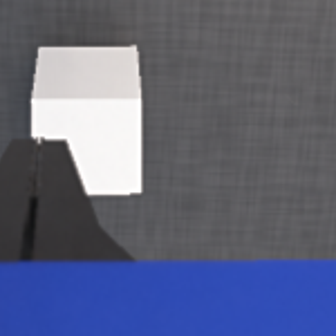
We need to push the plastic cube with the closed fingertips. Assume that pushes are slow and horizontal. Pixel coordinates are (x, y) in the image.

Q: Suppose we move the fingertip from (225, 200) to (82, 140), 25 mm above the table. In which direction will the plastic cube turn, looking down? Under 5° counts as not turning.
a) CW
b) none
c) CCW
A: a
